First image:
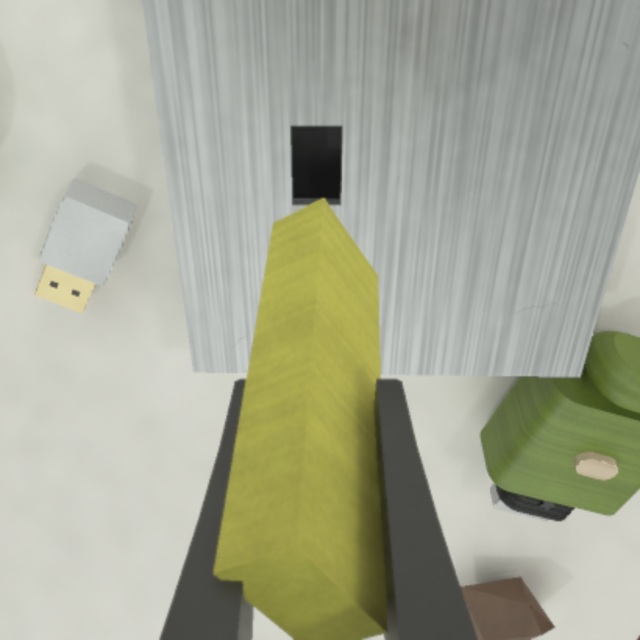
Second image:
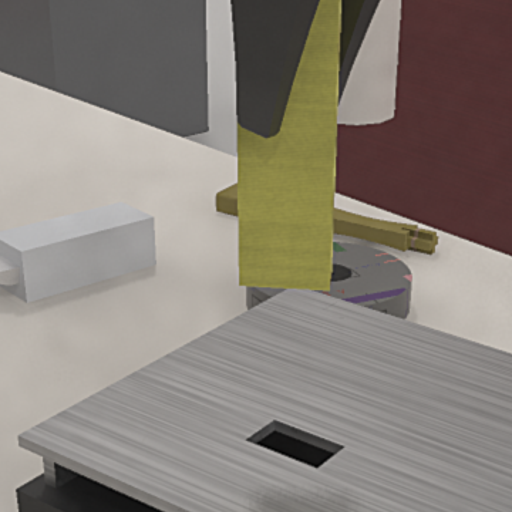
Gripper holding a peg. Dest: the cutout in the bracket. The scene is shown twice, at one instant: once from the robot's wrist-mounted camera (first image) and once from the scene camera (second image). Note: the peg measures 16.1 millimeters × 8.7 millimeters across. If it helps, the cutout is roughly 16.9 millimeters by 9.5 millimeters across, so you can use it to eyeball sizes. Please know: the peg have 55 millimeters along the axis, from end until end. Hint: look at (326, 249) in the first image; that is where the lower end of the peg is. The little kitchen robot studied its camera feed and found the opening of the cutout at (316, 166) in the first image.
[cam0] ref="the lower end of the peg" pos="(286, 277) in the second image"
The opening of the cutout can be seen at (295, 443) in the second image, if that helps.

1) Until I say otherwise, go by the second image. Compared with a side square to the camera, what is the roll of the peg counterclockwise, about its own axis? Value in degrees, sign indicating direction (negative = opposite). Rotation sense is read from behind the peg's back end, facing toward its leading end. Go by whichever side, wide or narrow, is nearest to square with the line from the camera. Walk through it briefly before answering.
Across its leading end, its midline runs from (241, 275) to (330, 280)
Square to the camera, that would run from (241, 276) to (330, 278)
So it's rolled about 5° clockwise
Final answer: -5
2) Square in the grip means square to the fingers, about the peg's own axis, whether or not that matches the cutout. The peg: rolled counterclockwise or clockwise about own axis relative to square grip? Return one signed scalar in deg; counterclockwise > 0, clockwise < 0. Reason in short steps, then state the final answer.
Across its leading end, its midline runs from (241, 275) to (330, 280)
Square in the fingers, that would run from (250, 265) to (323, 290)
So it's rolled about 31° counterclockwise
Final answer: 31
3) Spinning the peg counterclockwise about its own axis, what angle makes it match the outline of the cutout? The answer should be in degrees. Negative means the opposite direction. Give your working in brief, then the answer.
Across its leading end, its midline runs from (241, 275) to (330, 280)
Matched to the cutout, that would run from (250, 265) to (323, 290)
So it's rolled about 31° counterclockwise
Final answer: -31
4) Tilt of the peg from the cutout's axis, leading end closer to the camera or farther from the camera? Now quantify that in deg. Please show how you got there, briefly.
If it were straight, the peg would be seen about 66° from end-on
It's seen about 64° from end-on
Its back end leans 66 - 64 = 2° closer to the camera, so its leading end points farther from the camera
Final answer: 2° farther
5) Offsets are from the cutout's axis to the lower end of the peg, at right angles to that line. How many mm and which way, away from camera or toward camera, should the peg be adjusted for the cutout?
4.1 mm toward the camera.
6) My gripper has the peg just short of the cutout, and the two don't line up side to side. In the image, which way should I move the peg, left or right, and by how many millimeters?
Right, 2.1 mm
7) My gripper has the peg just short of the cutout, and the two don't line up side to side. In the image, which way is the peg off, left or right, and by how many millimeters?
Left, 2.1 mm
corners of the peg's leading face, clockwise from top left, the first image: (272, 222), (323, 197), (378, 275), (329, 296)
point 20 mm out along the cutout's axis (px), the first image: (314, 225)
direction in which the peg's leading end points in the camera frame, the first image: [0.05, -0.61, 0.79]
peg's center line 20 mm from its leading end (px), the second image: (287, 172)
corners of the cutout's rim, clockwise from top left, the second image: (244, 440), (274, 419), (345, 446), (317, 468)
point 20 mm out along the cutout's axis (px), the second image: (296, 350)
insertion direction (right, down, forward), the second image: [-0.07, 0.88, 0.47]
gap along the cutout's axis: 32.8 mm
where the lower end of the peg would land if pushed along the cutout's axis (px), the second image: (284, 431)
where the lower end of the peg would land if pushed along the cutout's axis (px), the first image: (328, 147)
